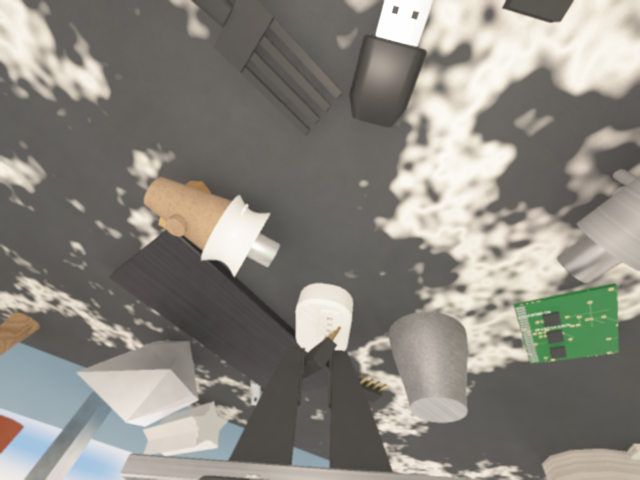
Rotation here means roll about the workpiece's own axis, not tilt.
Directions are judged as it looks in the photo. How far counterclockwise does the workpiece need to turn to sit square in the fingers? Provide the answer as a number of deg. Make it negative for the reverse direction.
26

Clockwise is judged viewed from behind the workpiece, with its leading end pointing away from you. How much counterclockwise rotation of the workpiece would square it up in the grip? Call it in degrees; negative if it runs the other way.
26

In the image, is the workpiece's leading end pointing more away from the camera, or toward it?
away
